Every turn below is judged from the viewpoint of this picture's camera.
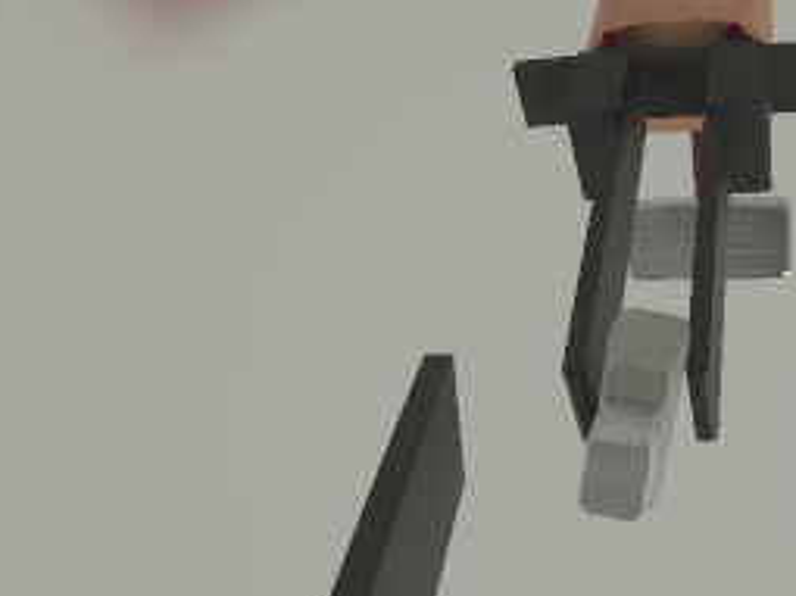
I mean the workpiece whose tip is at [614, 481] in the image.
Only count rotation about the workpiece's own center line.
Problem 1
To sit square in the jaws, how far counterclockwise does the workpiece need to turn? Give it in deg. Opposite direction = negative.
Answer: +13

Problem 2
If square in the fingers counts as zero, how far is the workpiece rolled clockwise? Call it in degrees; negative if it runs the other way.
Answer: +13

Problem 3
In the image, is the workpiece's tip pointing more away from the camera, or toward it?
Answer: Toward
